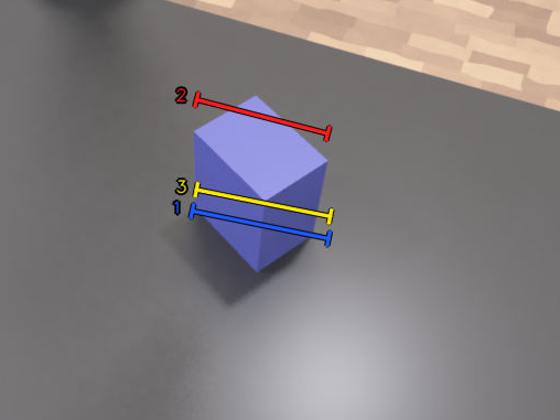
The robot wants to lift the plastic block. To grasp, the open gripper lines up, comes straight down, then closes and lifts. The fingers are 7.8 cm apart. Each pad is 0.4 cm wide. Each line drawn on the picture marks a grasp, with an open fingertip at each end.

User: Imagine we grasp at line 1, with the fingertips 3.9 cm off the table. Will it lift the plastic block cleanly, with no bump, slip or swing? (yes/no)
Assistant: no
